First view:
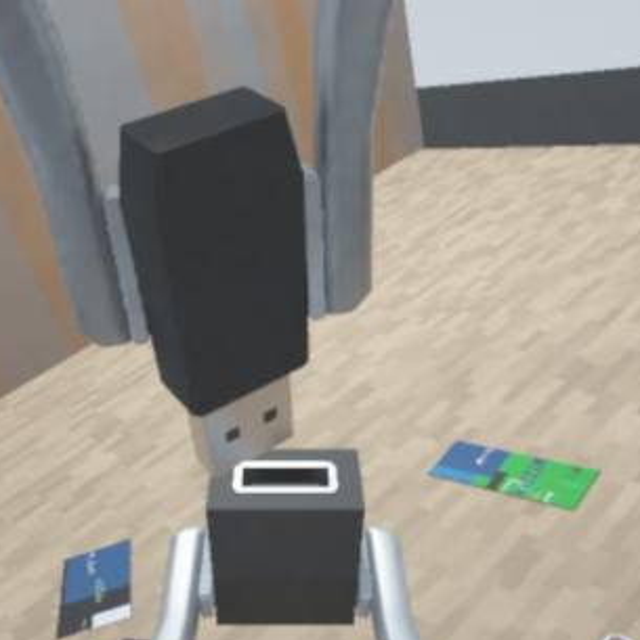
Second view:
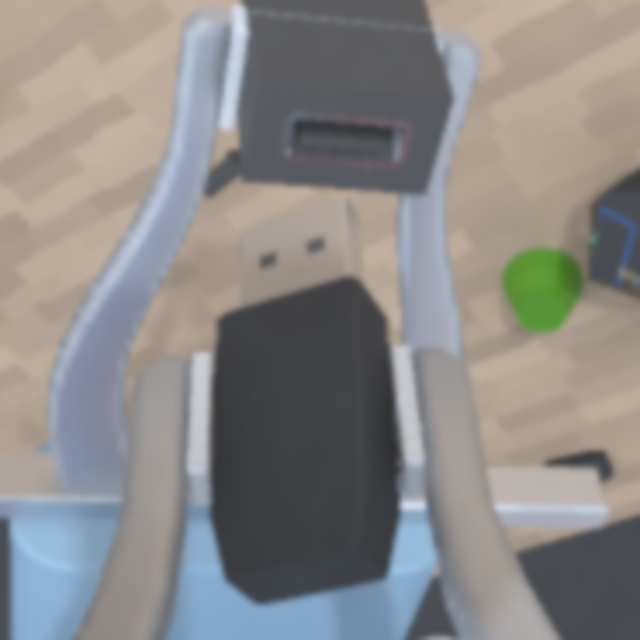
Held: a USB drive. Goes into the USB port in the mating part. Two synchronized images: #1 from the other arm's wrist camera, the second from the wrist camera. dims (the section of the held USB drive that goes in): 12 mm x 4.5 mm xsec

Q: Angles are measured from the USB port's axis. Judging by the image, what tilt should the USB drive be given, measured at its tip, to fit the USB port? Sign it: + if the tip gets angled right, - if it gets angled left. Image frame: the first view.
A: -3°
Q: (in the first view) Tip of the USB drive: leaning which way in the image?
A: Right
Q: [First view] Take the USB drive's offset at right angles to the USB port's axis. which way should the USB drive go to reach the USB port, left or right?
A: right
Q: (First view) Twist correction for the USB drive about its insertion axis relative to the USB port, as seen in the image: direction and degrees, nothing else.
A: clockwise 35°
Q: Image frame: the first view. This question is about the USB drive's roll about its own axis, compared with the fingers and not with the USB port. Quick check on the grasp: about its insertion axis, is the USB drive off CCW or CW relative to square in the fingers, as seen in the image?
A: CCW
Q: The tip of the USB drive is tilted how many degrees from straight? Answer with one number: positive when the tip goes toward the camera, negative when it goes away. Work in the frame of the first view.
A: -9°
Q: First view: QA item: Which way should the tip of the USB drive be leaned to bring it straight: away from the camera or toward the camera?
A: The tip should be leaned 9° toward the camera.
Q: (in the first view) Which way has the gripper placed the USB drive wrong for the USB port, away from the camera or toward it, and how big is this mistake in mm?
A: Toward the camera, 4.6 mm.
